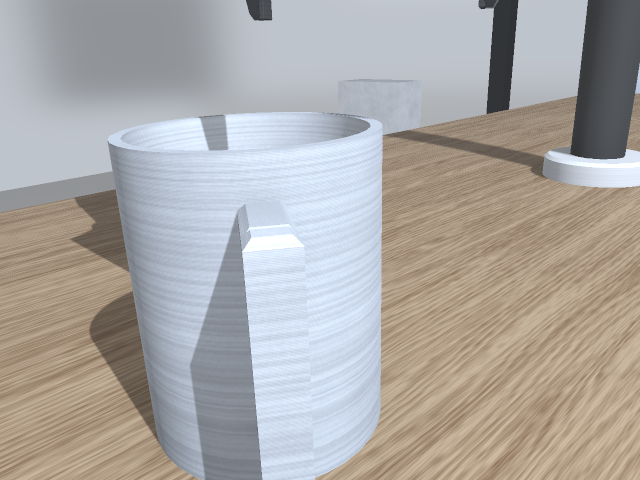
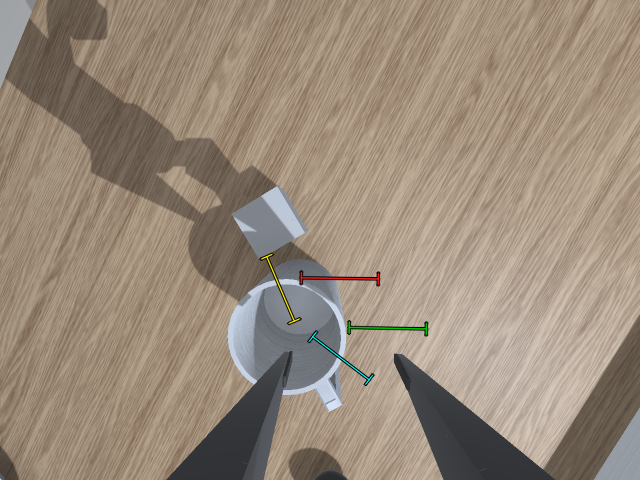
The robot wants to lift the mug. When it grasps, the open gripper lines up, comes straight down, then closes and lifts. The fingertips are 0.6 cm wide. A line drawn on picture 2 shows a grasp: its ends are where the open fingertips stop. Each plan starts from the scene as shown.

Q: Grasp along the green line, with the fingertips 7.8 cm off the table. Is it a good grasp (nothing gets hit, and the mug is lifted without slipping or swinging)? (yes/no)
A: no

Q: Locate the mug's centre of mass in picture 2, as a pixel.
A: (299, 317)

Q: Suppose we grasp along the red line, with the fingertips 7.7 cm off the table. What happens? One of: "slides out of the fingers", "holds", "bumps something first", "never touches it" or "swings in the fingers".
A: bumps something first
